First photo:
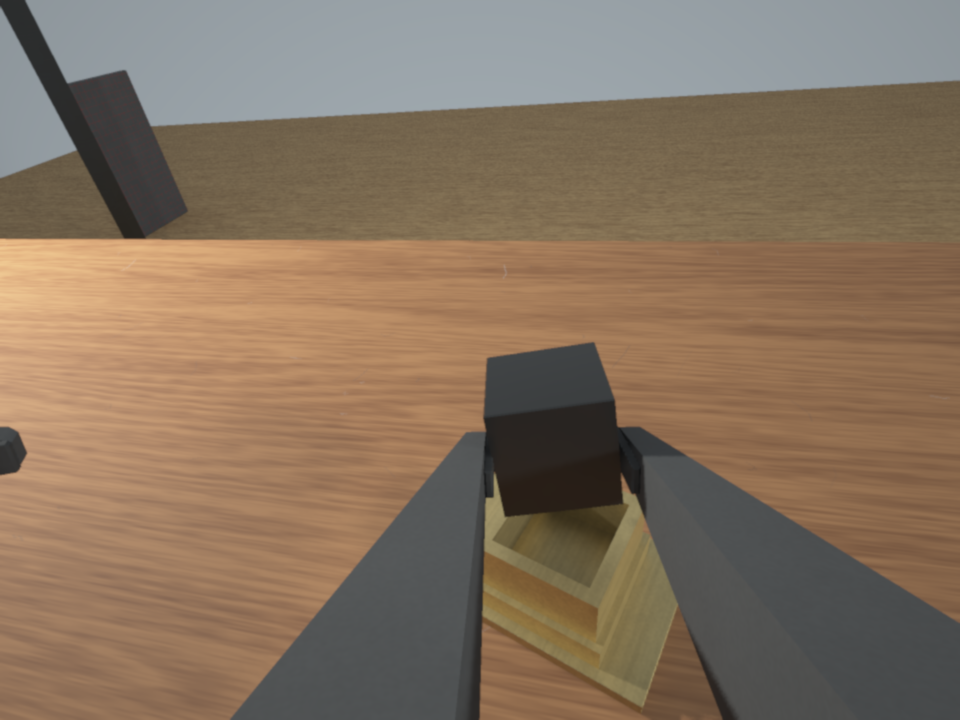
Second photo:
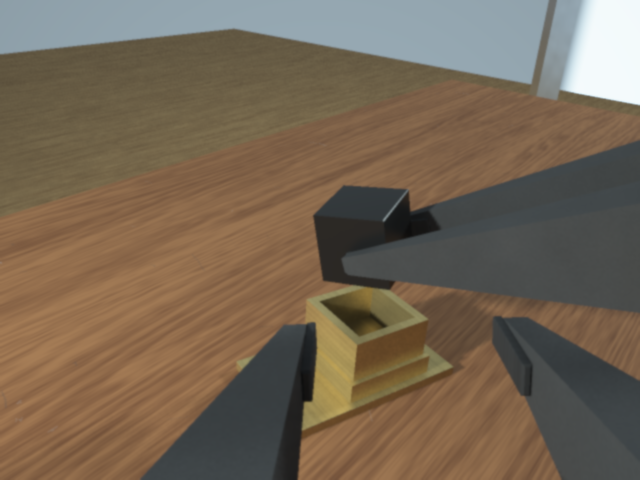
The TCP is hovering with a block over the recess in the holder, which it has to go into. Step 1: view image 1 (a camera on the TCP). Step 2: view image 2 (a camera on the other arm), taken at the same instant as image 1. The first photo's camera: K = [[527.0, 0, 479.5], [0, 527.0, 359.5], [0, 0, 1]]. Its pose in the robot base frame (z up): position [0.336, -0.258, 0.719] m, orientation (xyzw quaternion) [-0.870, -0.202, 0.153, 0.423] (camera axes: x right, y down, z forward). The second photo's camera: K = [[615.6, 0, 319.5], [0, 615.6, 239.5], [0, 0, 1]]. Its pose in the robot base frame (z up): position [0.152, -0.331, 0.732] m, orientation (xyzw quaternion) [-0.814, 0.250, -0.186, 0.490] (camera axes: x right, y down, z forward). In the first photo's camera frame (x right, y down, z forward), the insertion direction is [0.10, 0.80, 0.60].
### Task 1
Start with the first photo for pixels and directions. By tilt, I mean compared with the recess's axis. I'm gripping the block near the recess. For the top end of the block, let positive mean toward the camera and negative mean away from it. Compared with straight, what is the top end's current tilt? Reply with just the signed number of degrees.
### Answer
-9
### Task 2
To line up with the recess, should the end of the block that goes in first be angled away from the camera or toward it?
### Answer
away
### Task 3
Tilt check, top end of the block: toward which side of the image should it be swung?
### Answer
Right
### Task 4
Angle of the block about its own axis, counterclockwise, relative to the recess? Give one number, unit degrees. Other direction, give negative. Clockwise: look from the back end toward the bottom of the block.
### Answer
31
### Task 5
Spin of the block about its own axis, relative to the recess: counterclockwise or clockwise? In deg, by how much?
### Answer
31 degrees counterclockwise
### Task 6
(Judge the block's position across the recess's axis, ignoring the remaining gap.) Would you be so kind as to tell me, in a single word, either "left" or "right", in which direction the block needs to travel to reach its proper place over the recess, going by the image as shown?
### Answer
right
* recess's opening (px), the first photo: [561, 522]
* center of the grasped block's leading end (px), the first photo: [557, 473]
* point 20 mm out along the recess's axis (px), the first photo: [561, 474]
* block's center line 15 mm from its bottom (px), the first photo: [550, 425]
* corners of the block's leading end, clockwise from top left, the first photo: [504, 447], [603, 434], [623, 505], [504, 518]
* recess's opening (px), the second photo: [366, 309]
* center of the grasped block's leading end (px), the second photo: [369, 267]
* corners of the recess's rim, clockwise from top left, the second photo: [319, 301], [373, 285], [415, 317], [359, 336]
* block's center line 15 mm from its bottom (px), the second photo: [365, 234]
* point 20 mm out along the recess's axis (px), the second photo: [371, 267]
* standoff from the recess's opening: 19.9 mm
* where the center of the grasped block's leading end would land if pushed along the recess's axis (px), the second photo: [364, 309]
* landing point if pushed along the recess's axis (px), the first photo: [558, 520]
